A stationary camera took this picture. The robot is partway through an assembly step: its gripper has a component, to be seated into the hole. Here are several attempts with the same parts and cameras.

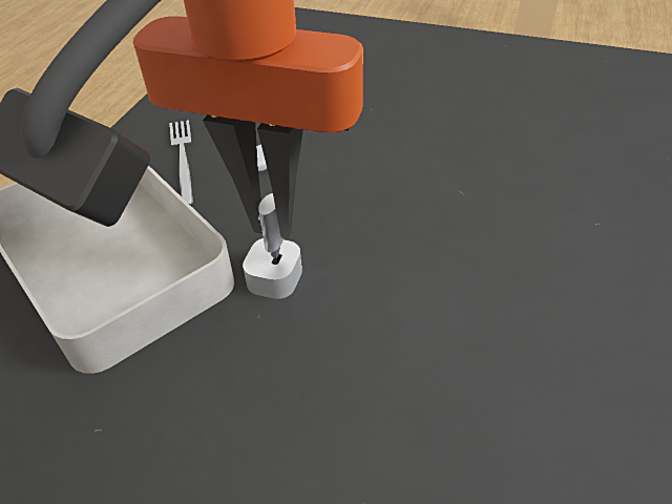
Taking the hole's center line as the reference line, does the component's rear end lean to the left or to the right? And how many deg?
0.0°
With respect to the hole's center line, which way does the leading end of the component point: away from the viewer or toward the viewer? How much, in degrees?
0.0°
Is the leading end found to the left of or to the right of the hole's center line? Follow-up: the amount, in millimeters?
0.0 mm
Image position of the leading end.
[276, 255]
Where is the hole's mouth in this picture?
[276, 259]

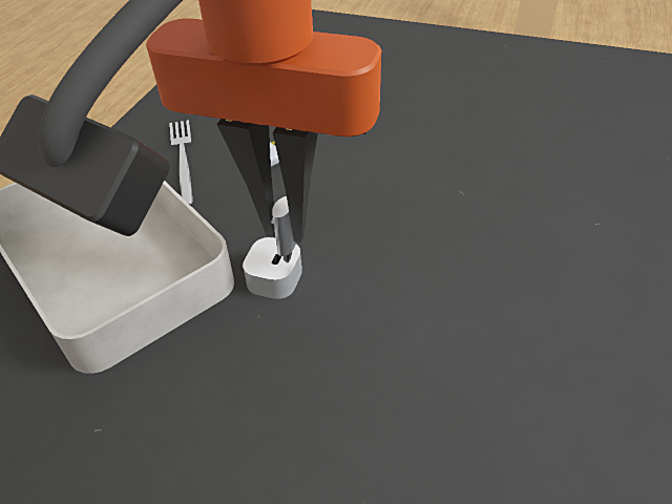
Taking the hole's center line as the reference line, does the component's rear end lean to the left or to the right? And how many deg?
0.6° right
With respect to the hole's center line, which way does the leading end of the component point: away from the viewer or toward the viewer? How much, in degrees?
1.1° toward
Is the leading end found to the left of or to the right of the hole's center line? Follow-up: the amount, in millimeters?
7.9 mm right
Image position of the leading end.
[288, 260]
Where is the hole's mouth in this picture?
[276, 259]

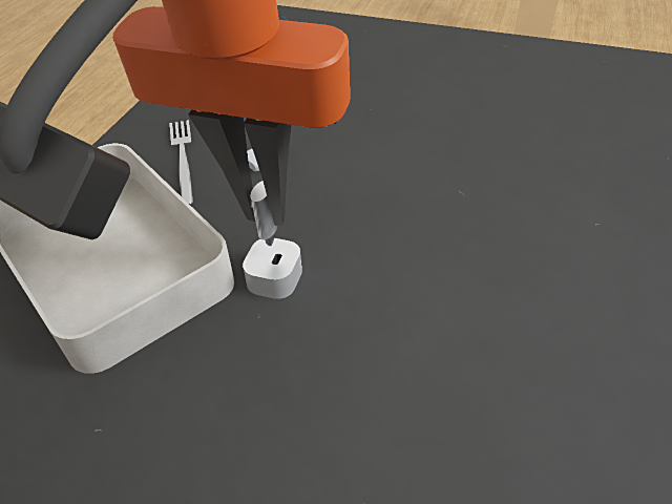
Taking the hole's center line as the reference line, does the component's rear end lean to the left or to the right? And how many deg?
1.8° left
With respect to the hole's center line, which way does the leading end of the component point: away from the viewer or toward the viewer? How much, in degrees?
0.3° away
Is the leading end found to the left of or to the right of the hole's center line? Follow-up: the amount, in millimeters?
2.5 mm left
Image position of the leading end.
[270, 243]
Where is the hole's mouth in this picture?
[276, 259]

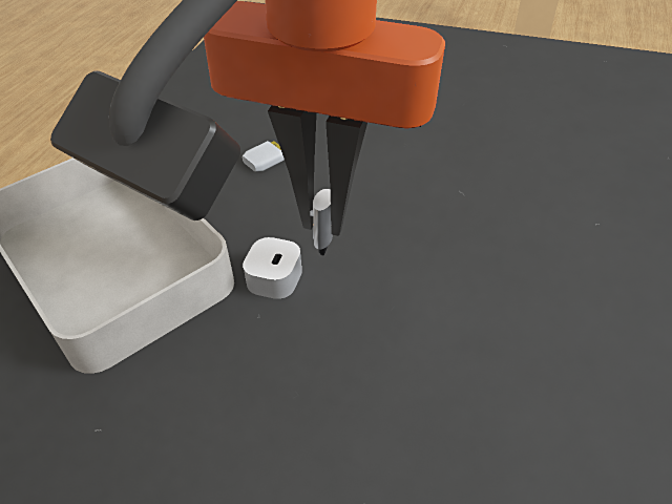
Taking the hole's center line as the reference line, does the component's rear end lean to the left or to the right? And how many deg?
2.0° right
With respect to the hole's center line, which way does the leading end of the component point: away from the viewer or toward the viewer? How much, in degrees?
0.8° away
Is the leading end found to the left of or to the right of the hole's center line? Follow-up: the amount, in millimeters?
32.7 mm right
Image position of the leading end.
[323, 252]
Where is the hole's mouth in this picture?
[276, 259]

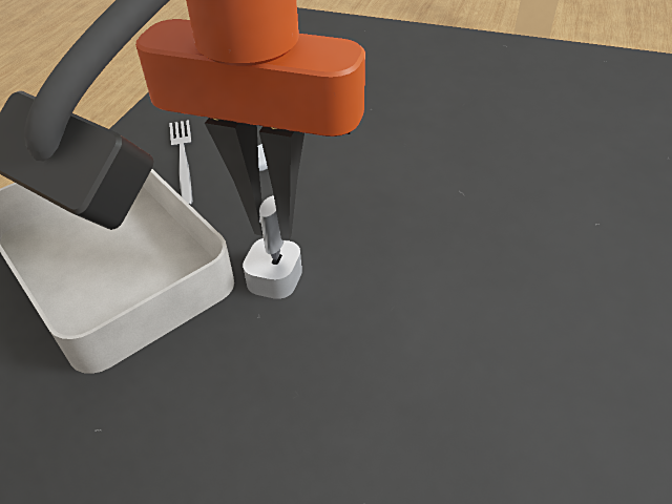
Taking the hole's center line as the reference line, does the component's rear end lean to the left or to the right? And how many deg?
0.4° right
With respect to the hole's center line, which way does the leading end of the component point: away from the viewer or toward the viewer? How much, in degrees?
0.1° away
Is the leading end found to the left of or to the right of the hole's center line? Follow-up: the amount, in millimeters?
0.0 mm
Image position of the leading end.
[276, 257]
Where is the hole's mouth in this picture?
[276, 259]

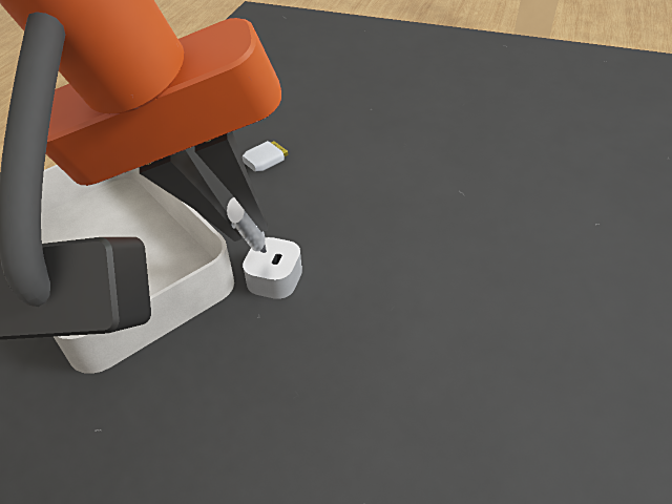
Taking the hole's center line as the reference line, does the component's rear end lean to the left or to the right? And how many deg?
16.9° left
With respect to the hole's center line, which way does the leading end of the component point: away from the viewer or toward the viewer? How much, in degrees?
8.5° away
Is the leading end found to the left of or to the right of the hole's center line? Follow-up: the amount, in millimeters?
7.3 mm left
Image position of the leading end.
[264, 249]
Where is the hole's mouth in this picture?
[276, 259]

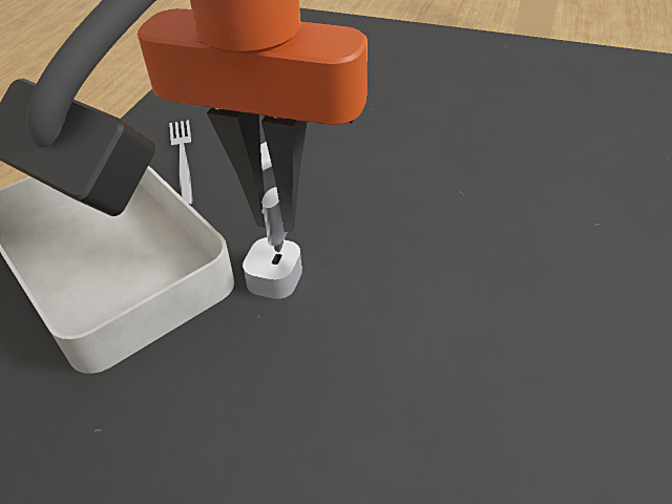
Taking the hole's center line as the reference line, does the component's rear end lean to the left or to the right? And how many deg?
0.0°
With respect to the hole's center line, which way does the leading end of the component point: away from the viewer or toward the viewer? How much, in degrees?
0.0°
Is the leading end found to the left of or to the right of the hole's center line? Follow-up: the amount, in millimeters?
2.7 mm right
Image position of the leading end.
[279, 249]
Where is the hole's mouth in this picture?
[276, 259]

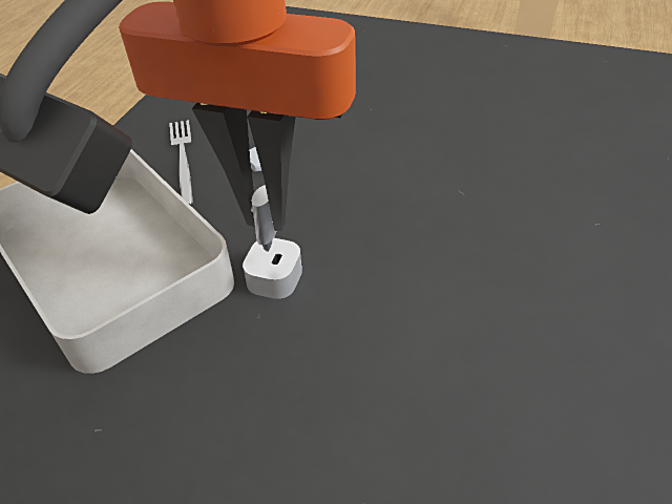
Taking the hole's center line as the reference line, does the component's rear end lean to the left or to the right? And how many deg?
1.7° right
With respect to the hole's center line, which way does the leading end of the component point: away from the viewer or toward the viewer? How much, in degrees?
0.7° away
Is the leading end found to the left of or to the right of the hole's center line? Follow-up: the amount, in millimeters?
4.8 mm left
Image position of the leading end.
[268, 248]
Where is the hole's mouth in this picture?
[276, 259]
